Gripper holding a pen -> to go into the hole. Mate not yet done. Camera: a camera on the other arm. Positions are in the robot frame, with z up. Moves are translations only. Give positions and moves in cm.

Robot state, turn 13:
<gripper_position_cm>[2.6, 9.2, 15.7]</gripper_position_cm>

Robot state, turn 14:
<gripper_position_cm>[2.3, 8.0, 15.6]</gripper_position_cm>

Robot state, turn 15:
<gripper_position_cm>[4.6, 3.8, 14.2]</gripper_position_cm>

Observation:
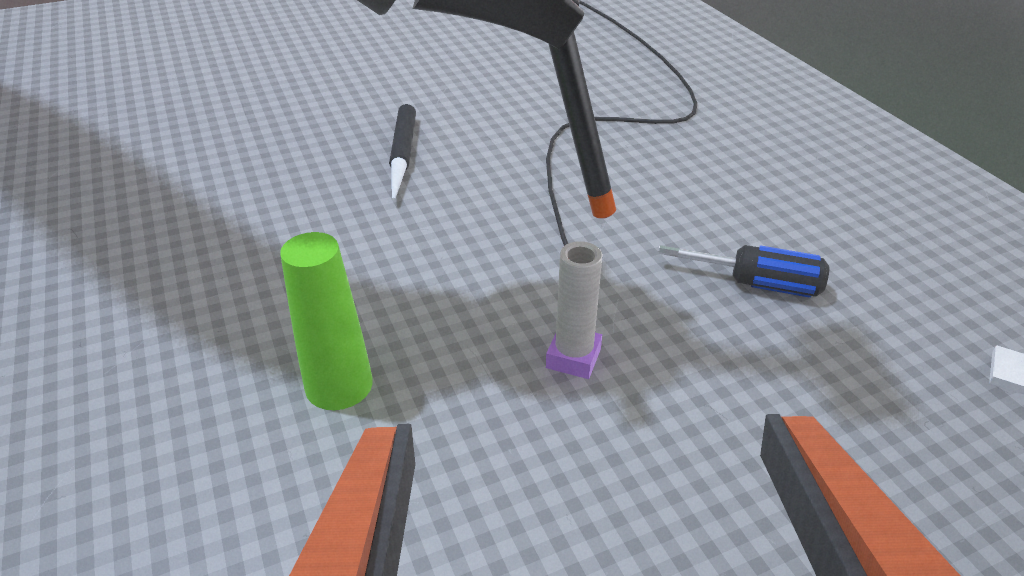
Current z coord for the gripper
14.2 cm
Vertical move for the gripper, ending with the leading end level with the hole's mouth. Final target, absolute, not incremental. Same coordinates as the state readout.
[4.6, 3.8, 14.1]
